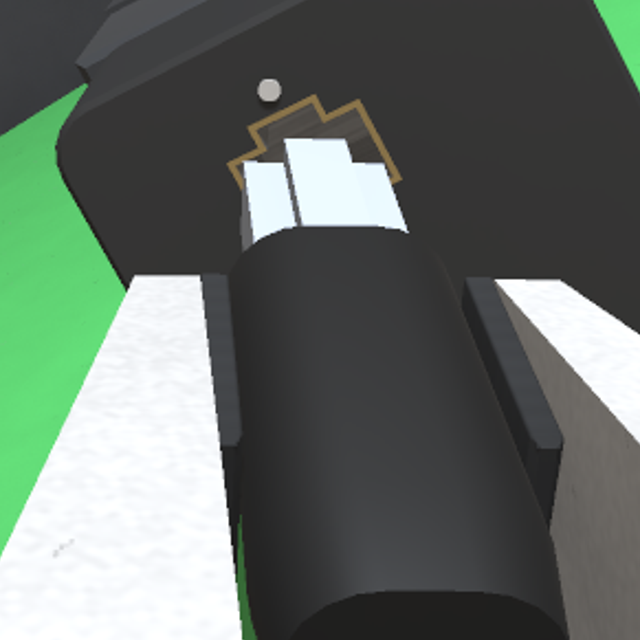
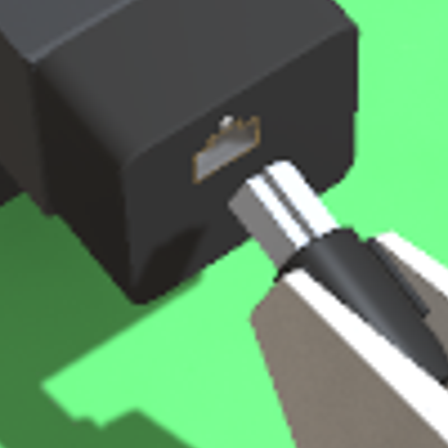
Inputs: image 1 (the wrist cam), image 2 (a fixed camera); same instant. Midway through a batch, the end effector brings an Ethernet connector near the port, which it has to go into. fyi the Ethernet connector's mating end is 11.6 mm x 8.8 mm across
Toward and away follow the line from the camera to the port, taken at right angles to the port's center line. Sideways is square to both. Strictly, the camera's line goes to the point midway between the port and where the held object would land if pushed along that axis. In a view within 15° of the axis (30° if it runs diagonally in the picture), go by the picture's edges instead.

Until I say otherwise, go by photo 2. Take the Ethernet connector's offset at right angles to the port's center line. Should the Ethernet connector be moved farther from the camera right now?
Yes
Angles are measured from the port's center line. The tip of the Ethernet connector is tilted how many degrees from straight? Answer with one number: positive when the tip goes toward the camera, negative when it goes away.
+11.3°
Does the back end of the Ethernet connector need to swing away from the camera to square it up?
No
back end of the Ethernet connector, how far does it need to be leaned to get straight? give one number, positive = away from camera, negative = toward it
-11.3°
